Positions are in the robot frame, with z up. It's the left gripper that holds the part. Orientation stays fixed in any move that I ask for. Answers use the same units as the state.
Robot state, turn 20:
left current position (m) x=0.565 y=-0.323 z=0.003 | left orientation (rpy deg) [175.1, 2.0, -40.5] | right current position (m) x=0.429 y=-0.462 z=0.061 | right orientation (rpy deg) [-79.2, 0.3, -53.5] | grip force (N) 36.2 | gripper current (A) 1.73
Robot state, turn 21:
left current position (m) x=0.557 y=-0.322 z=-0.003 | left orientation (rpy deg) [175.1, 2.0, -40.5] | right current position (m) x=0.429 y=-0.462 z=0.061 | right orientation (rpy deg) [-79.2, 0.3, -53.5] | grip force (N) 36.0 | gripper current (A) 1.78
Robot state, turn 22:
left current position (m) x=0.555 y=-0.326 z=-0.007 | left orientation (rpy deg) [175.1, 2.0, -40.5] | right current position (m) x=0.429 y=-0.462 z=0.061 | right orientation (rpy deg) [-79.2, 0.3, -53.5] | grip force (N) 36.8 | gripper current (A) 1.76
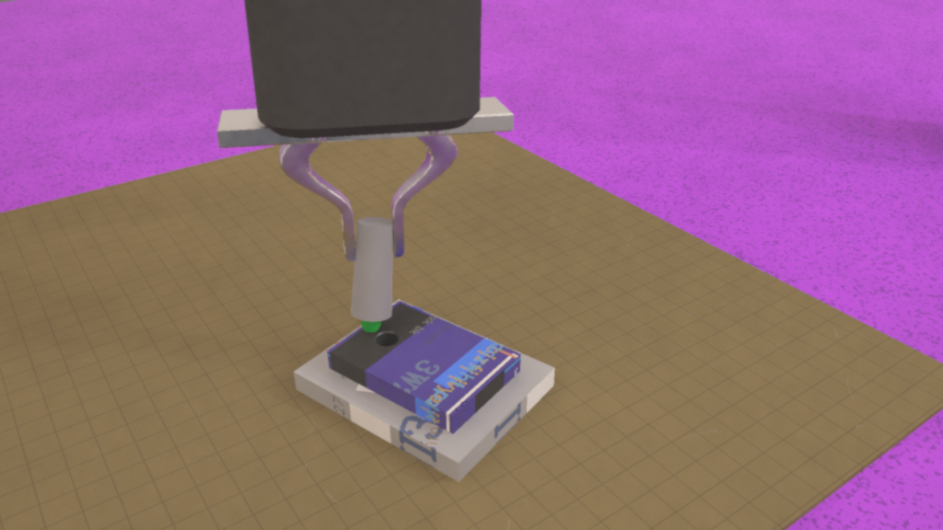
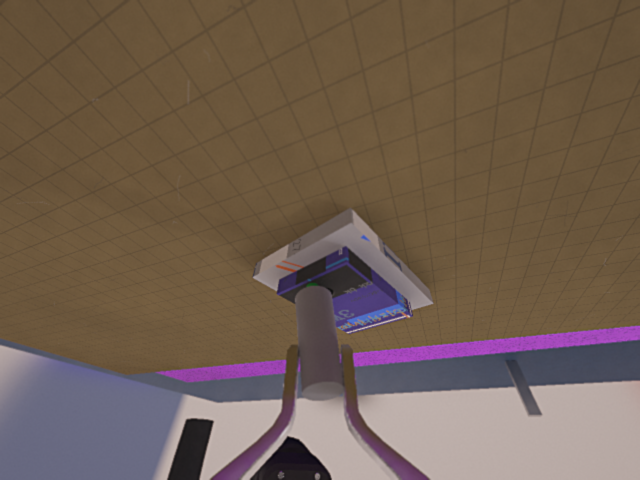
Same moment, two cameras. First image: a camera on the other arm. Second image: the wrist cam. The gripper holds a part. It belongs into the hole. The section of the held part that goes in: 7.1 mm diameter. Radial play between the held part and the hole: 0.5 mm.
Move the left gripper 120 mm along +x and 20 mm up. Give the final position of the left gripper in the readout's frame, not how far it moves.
x=0.675 y=-0.326 z=0.013

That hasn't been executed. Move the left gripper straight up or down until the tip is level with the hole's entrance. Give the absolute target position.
x=0.555 y=-0.326 z=-0.008

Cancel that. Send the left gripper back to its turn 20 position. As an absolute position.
x=0.565 y=-0.323 z=0.003

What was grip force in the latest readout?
36.8 N
